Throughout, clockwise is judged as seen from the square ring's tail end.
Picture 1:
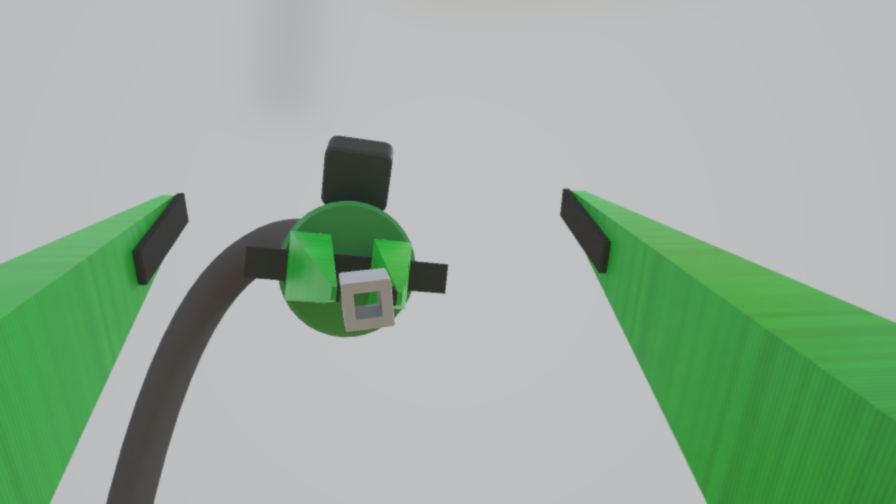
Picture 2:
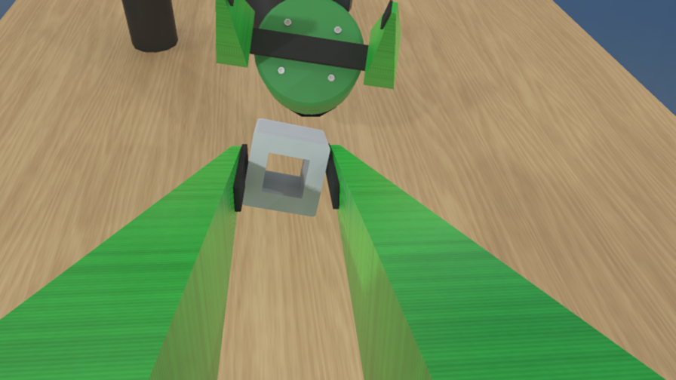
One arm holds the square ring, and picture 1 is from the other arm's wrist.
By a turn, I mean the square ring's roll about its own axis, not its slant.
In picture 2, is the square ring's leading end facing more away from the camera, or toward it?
Away
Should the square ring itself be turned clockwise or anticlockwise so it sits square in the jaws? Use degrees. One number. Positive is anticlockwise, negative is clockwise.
+12
